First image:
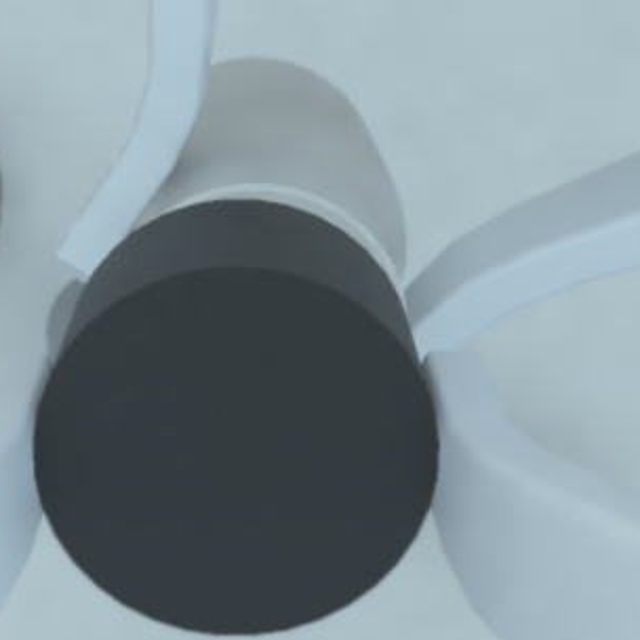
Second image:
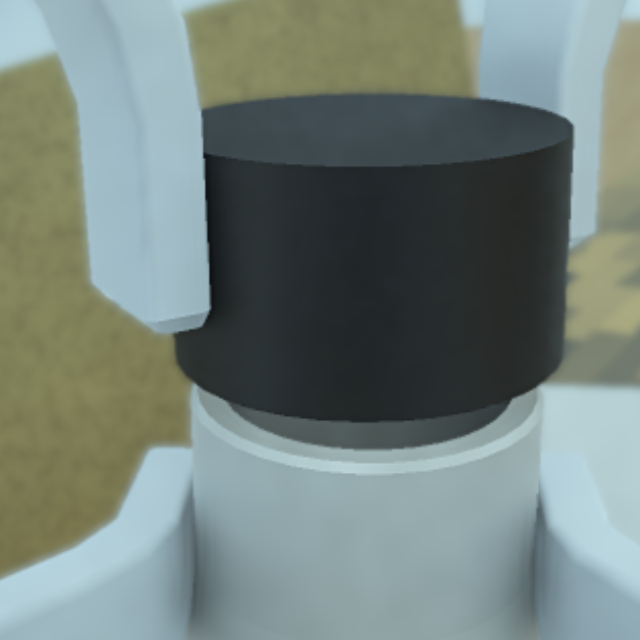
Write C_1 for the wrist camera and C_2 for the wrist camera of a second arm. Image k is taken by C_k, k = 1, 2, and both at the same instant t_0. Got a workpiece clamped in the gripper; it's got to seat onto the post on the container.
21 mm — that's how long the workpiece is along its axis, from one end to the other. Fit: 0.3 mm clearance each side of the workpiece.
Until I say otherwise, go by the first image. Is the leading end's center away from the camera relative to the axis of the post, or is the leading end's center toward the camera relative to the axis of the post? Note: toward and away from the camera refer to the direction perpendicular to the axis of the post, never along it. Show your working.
The first image: leading end at (239, 364), post at (255, 334)
The second image: leading end at (369, 346), post at (367, 382)
Let g be the gap along the axis, d the offset away from the first image's camera, and s the offset to the right in the first image
s ≈ -1.7 mm
In the first image it looks 3.1 mm out along the axis: 0.33 g + 0.94 d + 0.02 s = 3.1
In the second image it looks 3.5 mm out along the axis: 0.91 g + 0.35 d - 0.22 s = 3.5
Solving: g = 2.5 mm, d = 2.5 mm
So: Away

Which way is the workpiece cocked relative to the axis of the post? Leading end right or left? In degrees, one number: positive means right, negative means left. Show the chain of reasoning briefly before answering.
Leading end at (239, 364)
20 mm back along its center line: (236, 451)
If it were straight, that would be at (237, 441)
The difference has a component of 1.1 px left
At about 10.91 px/mm, that's 1.1 / 10.91 = 0.1 mm
Its back end leans asin(0.1 / 20) = 0° that way
So: 0

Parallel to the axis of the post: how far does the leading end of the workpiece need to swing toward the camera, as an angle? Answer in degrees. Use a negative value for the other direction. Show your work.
Leading end at (239, 364)
20 mm back along its center line: (236, 451)
If it were straight, that would be at (237, 441)
The difference has a component of 10.6 px away from the camera
At about 10.18 px/mm, that's 10.6 / 10.18 = 1.0 mm
Its back end leans asin(1.0 / 20) = 3° that way, so its leading end points toward the camera
So: -3
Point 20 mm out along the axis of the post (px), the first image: (256, 405)
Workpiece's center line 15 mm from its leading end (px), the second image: (368, 193)
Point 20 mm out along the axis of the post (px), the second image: (371, 177)
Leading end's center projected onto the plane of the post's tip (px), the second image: (369, 370)
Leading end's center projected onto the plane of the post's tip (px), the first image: (240, 355)

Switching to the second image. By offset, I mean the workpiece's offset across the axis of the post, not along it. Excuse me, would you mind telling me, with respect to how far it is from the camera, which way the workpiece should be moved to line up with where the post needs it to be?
Nearer the camera

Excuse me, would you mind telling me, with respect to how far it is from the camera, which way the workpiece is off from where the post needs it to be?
Too far from the camera
